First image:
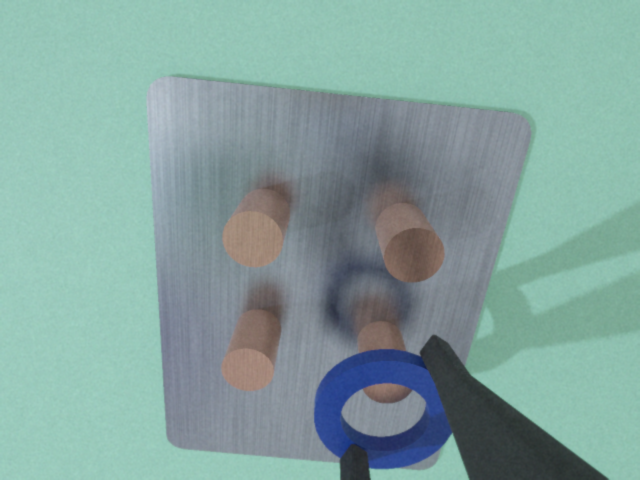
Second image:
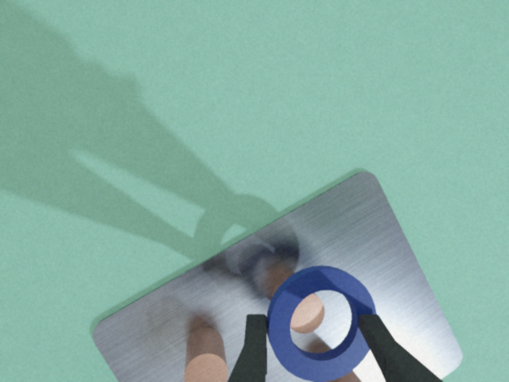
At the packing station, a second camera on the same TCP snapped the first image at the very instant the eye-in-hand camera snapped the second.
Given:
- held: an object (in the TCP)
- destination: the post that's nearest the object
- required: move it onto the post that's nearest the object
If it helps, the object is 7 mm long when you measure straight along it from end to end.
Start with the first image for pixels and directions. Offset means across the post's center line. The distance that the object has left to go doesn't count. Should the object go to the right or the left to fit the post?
It should go to the right.
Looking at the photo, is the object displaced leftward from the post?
Yes
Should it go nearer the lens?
Yes
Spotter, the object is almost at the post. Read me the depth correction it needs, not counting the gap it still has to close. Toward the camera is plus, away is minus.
+2.9 mm
